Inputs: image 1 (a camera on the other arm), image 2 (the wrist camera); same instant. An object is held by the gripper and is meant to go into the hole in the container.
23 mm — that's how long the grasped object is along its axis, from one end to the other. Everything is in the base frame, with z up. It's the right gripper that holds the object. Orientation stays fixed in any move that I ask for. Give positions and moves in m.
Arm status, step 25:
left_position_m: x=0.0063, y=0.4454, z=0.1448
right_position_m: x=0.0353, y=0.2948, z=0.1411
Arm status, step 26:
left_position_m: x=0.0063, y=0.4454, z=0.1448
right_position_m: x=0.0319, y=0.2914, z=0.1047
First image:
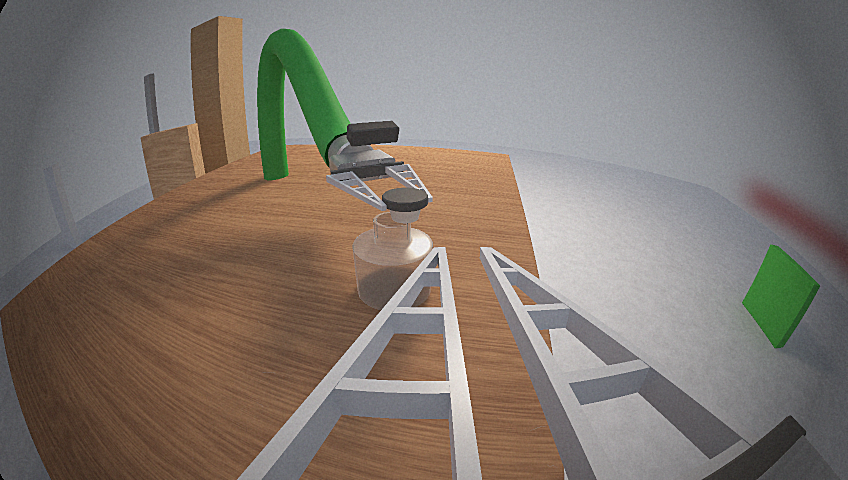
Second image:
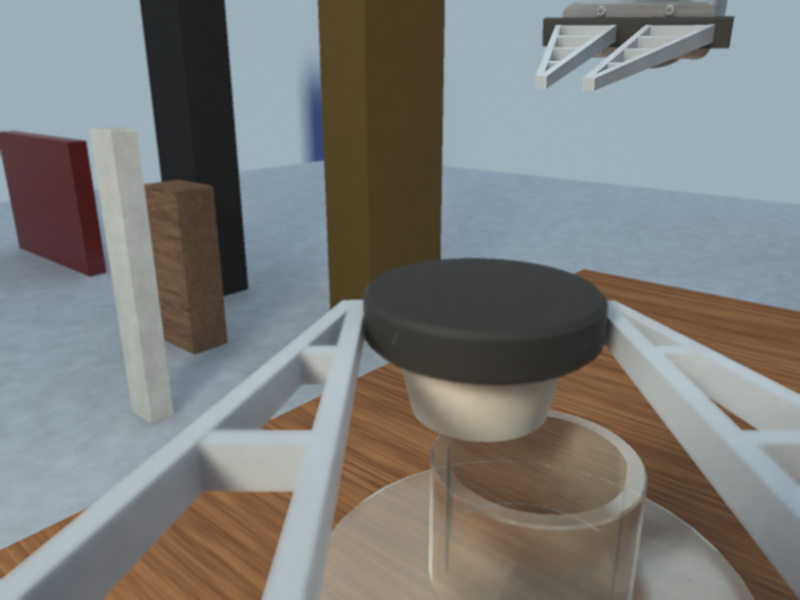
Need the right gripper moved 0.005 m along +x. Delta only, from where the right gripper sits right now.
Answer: x=0.0050, y=0.0000, z=0.0000
